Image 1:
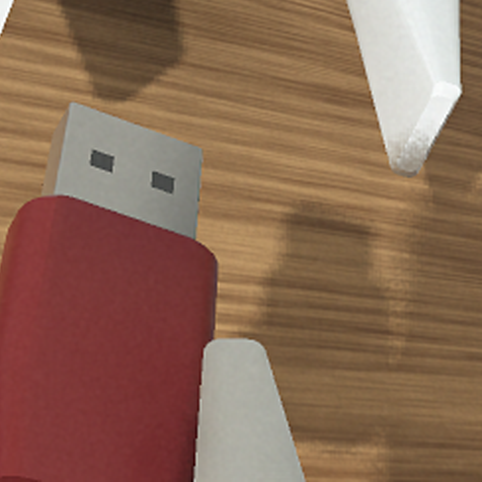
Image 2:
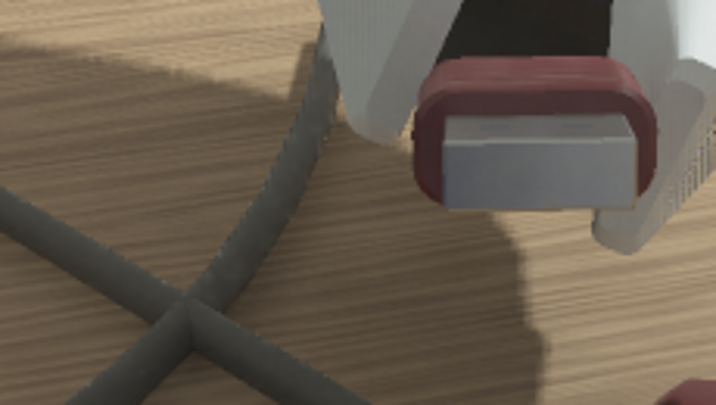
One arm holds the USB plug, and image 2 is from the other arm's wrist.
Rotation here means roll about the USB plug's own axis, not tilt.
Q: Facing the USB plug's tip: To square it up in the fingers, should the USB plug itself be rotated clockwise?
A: Yes
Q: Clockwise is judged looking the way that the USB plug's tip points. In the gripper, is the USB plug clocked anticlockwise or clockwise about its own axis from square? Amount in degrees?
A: Clockwise, 25°
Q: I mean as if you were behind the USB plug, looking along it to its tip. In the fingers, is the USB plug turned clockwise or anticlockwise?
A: Clockwise
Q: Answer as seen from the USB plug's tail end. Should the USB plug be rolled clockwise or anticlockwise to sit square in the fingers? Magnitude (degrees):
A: Anticlockwise, 25°
